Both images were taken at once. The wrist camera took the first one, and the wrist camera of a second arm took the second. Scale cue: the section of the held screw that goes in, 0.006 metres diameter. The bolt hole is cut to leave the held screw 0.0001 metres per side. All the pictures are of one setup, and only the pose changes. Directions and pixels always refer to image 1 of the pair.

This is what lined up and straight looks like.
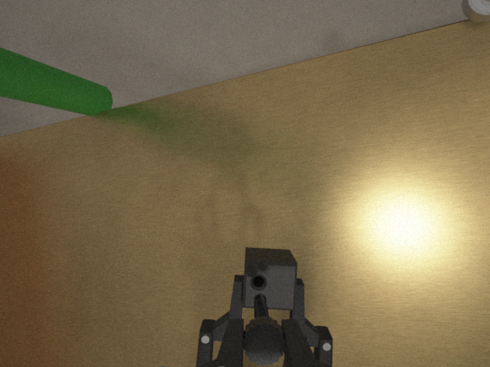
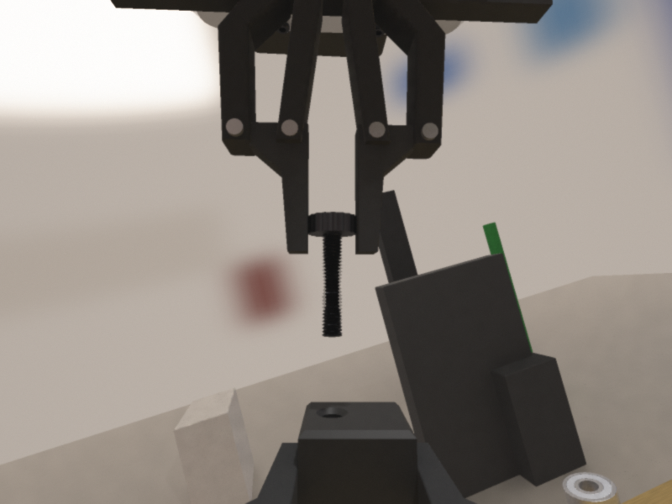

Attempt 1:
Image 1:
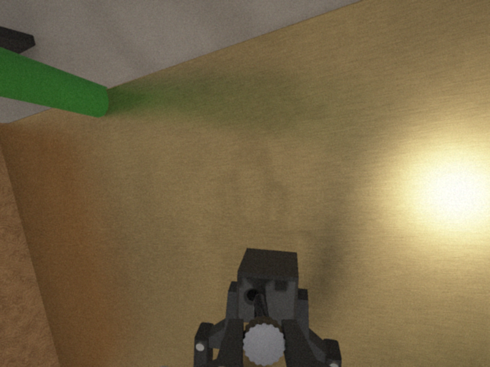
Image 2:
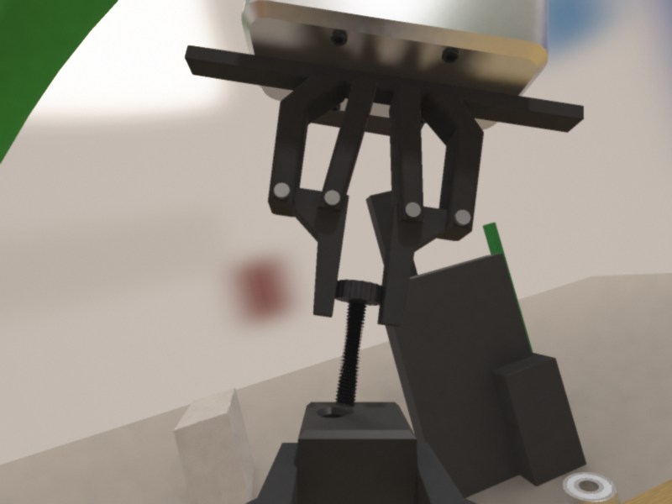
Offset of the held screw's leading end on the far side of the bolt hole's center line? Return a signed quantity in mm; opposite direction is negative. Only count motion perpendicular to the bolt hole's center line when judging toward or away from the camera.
-0.9
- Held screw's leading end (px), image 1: [260, 299]
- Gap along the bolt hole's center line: 2.0 mm
